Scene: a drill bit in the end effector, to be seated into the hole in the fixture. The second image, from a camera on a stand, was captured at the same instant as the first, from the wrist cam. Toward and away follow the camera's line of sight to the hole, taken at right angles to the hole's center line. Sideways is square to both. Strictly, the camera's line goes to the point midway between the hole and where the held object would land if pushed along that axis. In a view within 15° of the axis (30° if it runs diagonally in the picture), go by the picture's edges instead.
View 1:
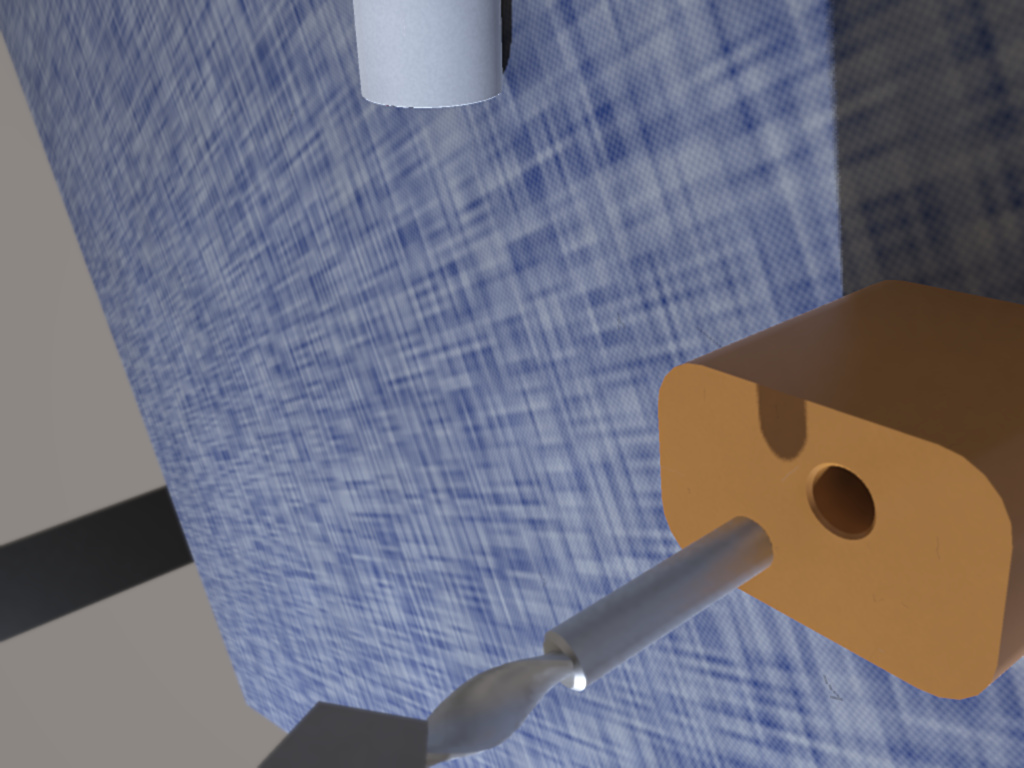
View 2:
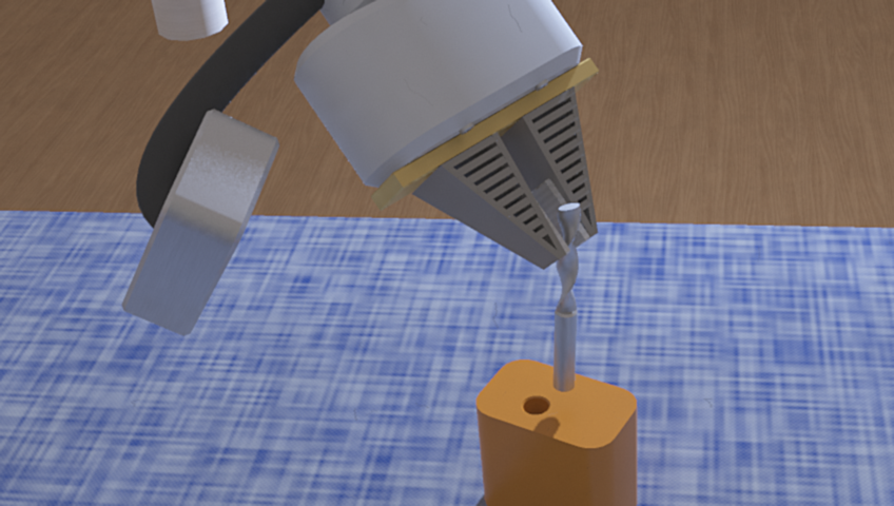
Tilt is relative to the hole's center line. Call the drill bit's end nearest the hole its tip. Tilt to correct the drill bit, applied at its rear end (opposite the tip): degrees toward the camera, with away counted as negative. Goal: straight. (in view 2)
3°
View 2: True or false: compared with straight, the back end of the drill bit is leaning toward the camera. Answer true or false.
false
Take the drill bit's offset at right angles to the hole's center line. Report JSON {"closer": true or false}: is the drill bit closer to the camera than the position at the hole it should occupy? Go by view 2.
{"closer": false}
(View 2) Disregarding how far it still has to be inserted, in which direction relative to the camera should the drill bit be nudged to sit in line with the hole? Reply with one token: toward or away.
toward
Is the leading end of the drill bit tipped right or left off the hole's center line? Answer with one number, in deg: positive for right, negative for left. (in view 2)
-3
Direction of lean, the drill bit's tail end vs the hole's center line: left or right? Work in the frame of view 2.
right
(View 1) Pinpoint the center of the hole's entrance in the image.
(839, 501)
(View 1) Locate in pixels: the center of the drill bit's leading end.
(754, 539)
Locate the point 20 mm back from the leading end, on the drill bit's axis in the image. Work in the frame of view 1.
(640, 612)
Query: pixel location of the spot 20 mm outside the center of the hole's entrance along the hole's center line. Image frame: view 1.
(730, 566)
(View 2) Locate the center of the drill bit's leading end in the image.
(563, 386)
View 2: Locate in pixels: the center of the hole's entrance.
(535, 405)
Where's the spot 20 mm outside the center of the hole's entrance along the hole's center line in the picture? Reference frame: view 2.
(533, 360)
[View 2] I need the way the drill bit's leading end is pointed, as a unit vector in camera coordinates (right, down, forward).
[0.02, 0.85, 0.52]
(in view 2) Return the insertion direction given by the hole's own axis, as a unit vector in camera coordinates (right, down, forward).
[0.08, 0.83, 0.56]
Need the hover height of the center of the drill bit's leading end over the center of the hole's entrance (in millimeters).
6.6 mm
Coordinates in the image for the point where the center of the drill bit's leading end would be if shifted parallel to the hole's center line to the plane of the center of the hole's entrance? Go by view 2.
(564, 401)
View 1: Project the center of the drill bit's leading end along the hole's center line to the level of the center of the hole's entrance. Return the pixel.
(787, 520)
